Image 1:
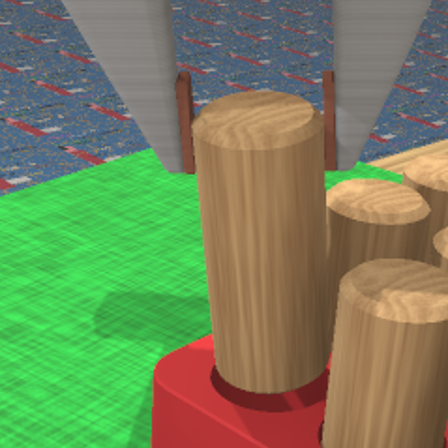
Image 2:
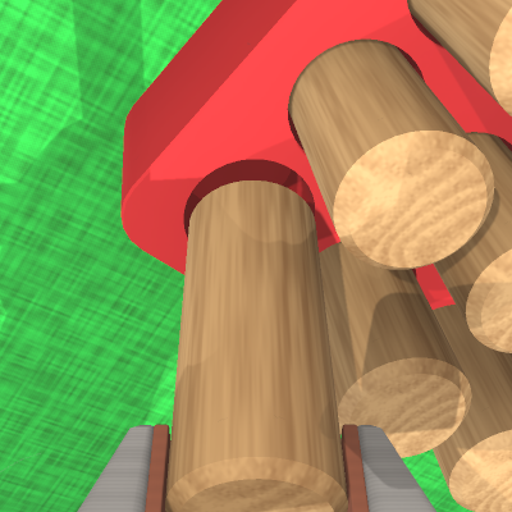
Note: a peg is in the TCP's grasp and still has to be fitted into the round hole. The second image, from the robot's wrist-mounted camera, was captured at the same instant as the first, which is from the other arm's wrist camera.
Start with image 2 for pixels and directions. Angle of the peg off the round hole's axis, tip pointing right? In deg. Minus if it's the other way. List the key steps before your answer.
Tip at (252, 223)
50 mm back along its center line: (255, 435)
If it were straight, that would be at (294, 407)
The difference has a component of 44.7 px left
At about 6.45 px/mm, that's 44.7 / 6.45 = 6.9 mm
Its back end leans asin(6.9 / 50) = 8° that way, so its tip points right
Answer: 8

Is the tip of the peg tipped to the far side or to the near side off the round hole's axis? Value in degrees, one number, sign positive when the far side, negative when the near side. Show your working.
If it were straight, the peg would be seen about 35° from end-on
It's seen about 41° from end-on
Its back end leans 41 - 35 = 6° to the far side, so its tip points to the near side
Answer: -6

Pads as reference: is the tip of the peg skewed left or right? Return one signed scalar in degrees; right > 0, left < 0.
0
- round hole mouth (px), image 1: (272, 377)
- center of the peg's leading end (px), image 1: (273, 362)
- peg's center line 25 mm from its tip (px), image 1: (268, 273)
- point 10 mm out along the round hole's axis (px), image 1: (275, 340)
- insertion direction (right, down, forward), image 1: [-0.14, 0.91, 0.39]
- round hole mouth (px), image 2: (249, 216)
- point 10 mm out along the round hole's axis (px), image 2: (256, 244)
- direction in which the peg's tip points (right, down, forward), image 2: [0.00, -0.59, 0.81]
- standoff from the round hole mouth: 3.6 mm
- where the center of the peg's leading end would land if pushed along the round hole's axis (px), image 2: (250, 214)
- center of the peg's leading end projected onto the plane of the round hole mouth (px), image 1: (272, 375)

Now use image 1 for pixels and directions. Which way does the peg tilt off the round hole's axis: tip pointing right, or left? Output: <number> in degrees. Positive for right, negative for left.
7

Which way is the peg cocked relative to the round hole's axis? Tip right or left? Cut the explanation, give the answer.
right
